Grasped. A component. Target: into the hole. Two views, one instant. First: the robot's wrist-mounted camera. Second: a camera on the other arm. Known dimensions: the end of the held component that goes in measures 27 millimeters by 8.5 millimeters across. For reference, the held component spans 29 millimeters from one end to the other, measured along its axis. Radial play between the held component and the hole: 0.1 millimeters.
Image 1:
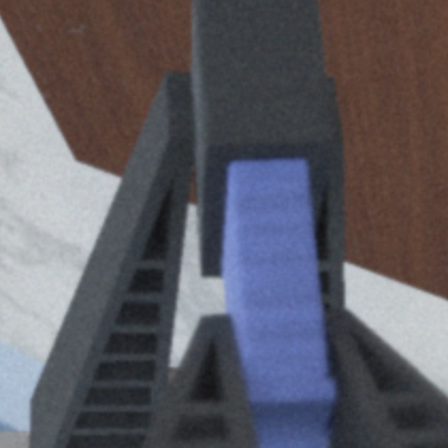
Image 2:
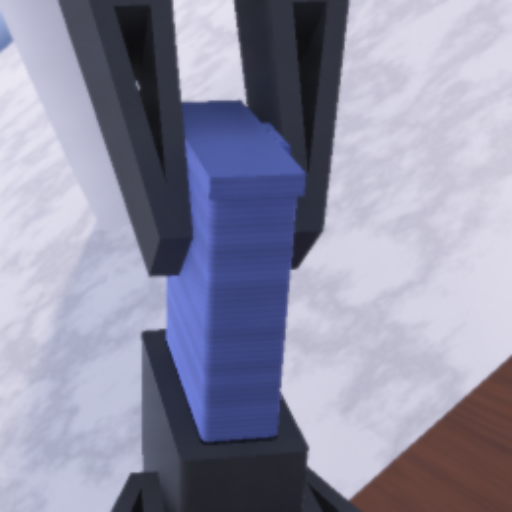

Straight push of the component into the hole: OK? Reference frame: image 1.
Yes. It's lined up and straight, so slide it straight in.
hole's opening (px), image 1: (260, 217)
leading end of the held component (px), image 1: (260, 218)
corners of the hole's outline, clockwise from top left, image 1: (228, 157), (307, 154), (286, 266), (221, 268)
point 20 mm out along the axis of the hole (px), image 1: (273, 370)
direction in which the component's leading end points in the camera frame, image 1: [-0.06, -0.94, 0.35]
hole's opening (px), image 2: (217, 384)
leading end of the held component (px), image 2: (217, 383)
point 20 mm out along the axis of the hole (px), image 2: (223, 218)
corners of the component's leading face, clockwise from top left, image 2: (165, 337), (229, 333), (278, 438), (202, 443)
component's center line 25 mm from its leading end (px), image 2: (225, 170)
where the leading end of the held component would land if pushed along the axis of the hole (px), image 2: (217, 384)
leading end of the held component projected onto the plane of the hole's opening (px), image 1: (260, 217)
